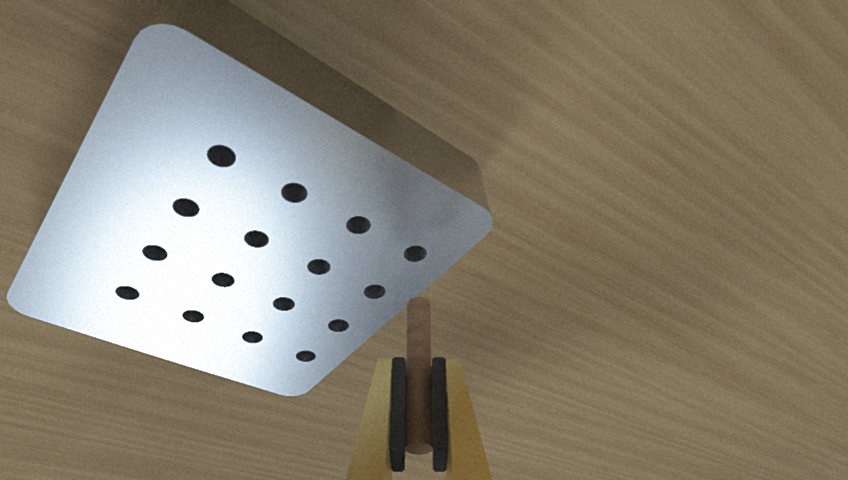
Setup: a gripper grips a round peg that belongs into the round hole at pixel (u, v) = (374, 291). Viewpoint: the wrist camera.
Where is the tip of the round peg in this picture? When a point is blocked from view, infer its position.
[418, 303]

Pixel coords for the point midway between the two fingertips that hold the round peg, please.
[418, 369]

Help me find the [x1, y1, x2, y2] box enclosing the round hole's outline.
[363, 284, 385, 298]

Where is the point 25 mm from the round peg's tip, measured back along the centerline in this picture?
[418, 438]

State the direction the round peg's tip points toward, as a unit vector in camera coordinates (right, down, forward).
[0.00, -0.74, 0.67]

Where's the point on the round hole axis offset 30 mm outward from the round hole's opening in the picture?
[380, 432]

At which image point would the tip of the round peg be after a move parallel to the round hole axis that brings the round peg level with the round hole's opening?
[414, 265]

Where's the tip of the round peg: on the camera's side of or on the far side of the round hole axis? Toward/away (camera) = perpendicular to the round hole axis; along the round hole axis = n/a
Camera's side

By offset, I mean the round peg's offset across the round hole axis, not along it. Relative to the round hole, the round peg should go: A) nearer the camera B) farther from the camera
B

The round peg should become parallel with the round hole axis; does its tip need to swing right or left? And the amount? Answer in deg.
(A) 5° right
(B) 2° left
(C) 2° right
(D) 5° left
D

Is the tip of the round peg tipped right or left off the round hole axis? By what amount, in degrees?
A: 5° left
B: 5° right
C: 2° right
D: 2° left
B

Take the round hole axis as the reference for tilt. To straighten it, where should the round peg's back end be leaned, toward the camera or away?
It should be leaned toward the camera.

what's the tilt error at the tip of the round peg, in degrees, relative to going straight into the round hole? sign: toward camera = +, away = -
+3°

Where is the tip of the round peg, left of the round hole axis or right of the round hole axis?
Right

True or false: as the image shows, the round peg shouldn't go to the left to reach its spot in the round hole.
False
